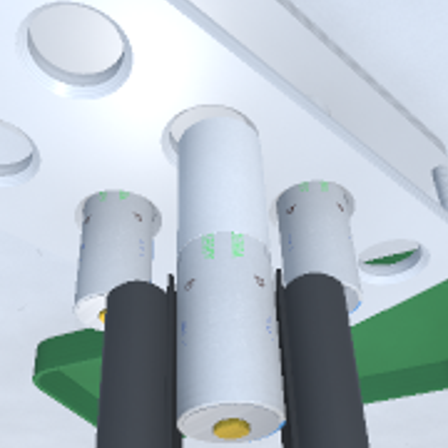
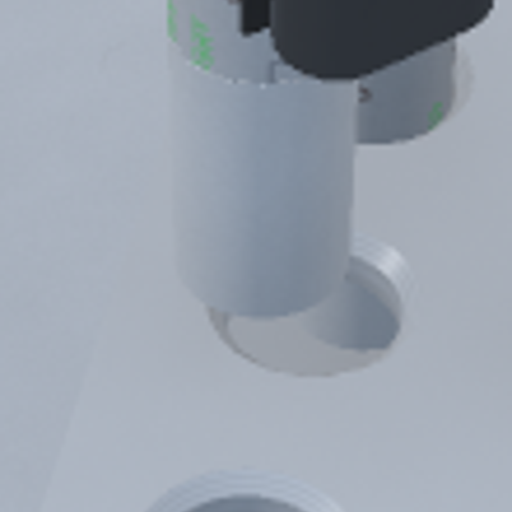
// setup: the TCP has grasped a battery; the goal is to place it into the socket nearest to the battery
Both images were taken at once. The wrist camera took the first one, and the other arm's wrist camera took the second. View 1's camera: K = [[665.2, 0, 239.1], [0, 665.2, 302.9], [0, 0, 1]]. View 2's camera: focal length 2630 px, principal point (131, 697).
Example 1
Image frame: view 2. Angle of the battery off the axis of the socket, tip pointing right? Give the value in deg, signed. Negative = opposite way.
0.0

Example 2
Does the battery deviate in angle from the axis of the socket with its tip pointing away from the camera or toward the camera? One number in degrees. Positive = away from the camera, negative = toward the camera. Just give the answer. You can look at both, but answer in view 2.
0.0
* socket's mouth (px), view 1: (210, 143)
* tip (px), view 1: (219, 147)
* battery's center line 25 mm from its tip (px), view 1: (223, 237)
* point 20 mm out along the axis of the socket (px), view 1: (212, 209)
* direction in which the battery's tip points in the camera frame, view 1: [-0.05, -0.84, 0.54]
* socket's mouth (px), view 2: (313, 298)
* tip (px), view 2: (261, 258)
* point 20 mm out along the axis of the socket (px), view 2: (318, 155)
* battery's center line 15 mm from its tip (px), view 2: (262, 147)
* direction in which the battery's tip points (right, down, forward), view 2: [0.03, 0.59, 0.80]
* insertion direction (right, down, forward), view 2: [0.03, 0.59, 0.80]
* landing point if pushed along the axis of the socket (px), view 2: (261, 306)
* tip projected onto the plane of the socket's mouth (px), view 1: (218, 125)
